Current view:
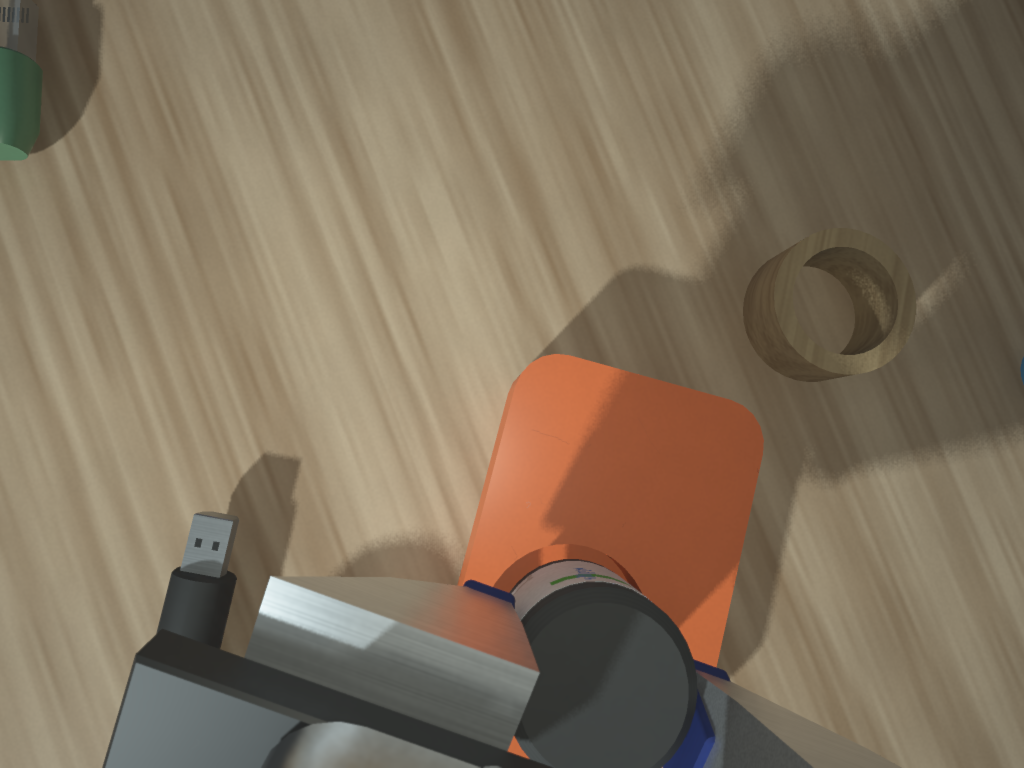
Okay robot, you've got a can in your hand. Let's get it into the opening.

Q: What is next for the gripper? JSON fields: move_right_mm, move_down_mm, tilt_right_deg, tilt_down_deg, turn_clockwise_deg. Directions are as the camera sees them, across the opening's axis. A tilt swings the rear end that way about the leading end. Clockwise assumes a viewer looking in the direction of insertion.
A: {"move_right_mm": -0.7, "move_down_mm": -0.3, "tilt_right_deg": 2, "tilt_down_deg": 1, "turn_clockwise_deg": 0}

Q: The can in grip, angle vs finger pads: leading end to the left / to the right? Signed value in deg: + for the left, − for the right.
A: 0.0

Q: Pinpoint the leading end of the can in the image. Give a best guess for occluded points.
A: (570, 633)

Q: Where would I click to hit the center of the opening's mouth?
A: (566, 631)

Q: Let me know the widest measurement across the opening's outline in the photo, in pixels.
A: 178 px

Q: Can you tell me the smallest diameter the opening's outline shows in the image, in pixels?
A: 169 px

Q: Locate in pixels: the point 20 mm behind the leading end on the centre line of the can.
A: (586, 662)

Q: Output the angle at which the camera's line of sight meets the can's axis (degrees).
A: 15.6°

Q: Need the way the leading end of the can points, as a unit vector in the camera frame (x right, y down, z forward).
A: [-0.06, 0.11, 0.99]

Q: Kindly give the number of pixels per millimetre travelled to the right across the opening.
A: 4.9

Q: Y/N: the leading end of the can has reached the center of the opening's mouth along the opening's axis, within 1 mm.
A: Yes

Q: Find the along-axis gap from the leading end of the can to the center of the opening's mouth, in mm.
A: 0.5 mm

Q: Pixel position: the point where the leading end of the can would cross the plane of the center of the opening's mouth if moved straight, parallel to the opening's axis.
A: (569, 633)
